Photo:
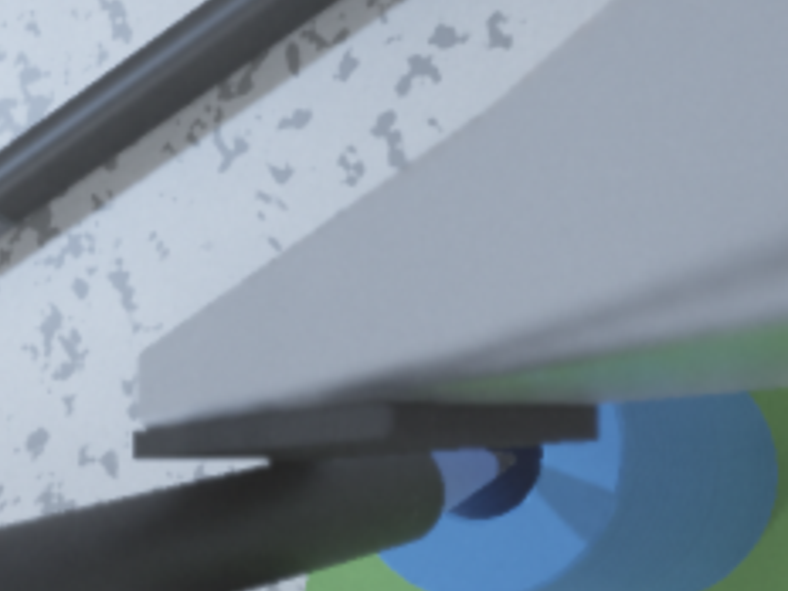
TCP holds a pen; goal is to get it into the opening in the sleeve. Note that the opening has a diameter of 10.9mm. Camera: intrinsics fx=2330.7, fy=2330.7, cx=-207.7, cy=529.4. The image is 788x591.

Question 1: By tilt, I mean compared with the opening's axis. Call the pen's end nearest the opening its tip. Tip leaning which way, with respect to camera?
Toward the camera.
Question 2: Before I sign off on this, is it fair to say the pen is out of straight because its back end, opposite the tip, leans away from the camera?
Yes
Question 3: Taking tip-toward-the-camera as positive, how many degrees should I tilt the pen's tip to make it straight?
-4 degrees
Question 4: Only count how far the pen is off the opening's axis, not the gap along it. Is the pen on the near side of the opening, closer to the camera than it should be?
Yes
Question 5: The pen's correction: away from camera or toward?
Away from the camera.
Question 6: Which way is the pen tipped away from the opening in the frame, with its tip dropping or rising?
rising
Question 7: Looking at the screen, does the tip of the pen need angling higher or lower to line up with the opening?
Lower
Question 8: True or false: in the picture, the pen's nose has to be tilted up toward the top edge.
False
